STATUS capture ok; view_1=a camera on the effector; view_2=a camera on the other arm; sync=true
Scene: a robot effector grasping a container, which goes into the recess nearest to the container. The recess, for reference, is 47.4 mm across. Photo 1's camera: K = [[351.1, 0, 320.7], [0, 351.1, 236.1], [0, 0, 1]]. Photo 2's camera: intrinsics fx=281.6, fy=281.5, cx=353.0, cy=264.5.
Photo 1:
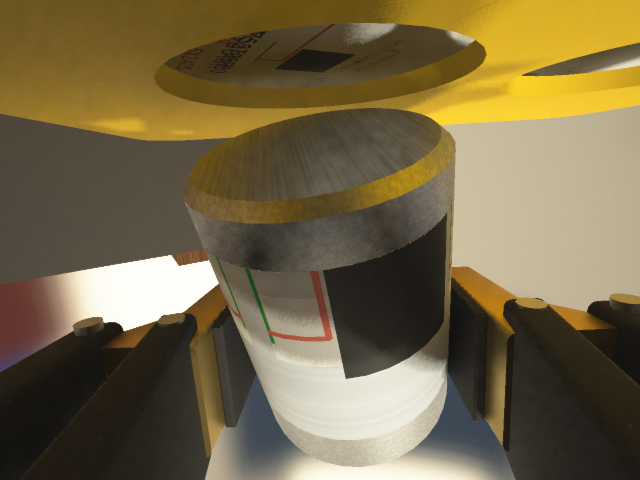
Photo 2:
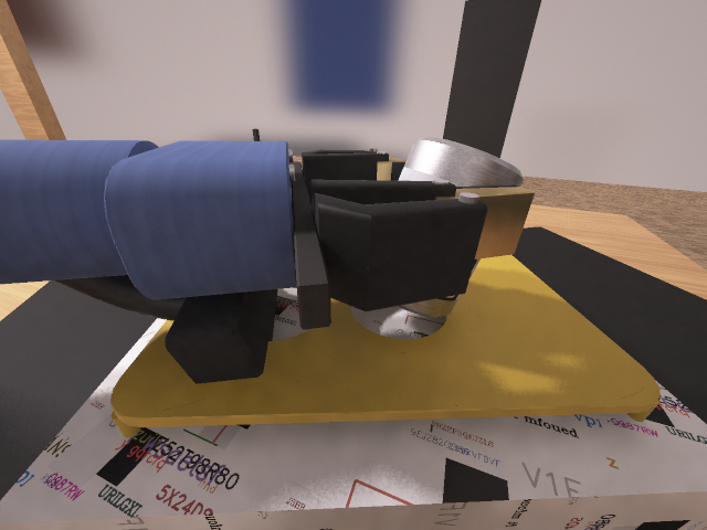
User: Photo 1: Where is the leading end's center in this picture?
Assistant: (312, 143)
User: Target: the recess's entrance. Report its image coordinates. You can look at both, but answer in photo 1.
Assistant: (319, 83)
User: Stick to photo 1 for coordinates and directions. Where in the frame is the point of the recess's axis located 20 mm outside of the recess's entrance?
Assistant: (327, 209)
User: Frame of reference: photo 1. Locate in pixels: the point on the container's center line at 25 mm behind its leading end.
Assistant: (334, 261)
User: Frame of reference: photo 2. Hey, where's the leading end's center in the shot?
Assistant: (404, 291)
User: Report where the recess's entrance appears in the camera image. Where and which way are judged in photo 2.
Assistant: (397, 304)
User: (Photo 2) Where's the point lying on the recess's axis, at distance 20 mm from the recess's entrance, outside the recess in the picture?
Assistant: (401, 269)
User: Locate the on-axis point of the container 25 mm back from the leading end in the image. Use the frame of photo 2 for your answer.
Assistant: (427, 243)
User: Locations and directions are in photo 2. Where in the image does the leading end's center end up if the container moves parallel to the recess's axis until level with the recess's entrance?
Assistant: (402, 306)
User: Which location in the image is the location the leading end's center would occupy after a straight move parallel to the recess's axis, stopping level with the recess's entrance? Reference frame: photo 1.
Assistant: (308, 86)
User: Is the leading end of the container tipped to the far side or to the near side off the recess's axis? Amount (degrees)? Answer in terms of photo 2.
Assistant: 13.6 deg to the near side
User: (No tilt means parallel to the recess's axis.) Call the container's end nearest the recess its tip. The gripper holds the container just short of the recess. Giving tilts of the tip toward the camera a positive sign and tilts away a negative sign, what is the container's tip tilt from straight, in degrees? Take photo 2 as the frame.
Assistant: +13.6°
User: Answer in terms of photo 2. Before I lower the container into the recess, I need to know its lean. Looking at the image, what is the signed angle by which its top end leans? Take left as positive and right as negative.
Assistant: -16.6°
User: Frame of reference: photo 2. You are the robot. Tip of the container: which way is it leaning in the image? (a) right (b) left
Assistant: b
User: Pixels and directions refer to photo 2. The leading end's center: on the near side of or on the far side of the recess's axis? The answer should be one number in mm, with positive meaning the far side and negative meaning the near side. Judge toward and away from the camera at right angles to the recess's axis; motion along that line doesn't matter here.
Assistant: -0.9
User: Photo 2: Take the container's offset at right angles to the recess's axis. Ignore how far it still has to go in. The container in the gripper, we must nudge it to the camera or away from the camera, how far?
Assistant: Away from the camera, 0.9 mm.
